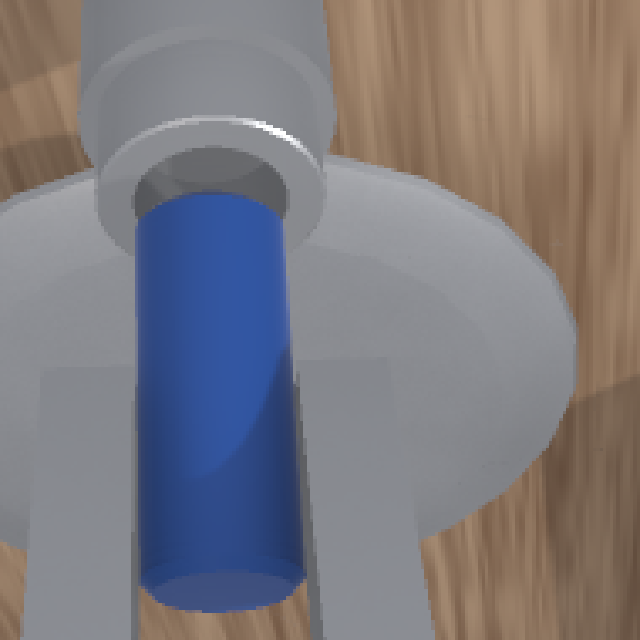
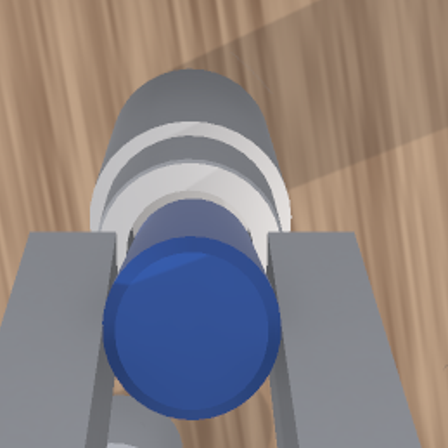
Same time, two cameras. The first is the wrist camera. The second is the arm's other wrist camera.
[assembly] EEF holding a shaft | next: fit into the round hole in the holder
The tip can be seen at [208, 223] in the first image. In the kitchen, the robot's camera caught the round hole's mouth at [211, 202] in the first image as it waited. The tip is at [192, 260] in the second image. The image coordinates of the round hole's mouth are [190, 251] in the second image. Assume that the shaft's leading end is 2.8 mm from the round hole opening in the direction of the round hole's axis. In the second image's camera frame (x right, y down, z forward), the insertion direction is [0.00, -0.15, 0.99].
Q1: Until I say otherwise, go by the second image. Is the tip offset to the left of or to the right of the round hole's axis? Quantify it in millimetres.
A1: 0 mm

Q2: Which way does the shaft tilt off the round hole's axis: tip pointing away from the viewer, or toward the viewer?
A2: Away

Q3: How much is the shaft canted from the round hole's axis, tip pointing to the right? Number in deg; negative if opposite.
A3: +0.1
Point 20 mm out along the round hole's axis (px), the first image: [217, 353]
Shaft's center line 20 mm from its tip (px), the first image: [215, 401]
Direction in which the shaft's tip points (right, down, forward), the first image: [-0.04, -0.89, 0.46]
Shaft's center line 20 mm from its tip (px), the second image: [192, 289]
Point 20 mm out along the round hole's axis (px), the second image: [189, 322]
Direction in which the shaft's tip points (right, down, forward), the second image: [0.00, 0.08, 1.00]
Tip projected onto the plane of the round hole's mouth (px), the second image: [192, 251]
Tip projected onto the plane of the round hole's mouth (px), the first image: [208, 203]
